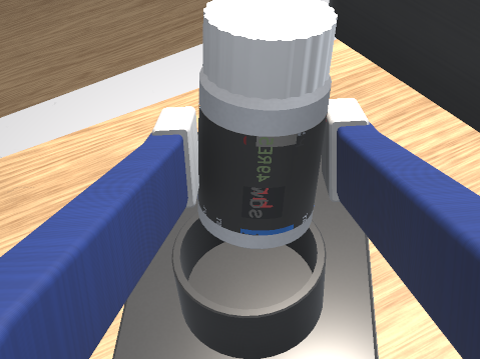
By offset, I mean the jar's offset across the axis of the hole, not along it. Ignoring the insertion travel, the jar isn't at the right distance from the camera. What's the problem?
It's too close to the camera.
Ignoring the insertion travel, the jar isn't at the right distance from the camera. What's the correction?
Move it farther from the camera.
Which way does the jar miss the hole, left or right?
right
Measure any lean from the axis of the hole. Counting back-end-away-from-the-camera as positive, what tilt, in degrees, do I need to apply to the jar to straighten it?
-9 degrees
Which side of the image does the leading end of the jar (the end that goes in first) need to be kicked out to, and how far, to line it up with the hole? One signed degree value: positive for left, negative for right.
-6°
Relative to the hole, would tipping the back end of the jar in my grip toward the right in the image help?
No
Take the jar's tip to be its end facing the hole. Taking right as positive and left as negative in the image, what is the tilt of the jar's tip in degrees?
-6°
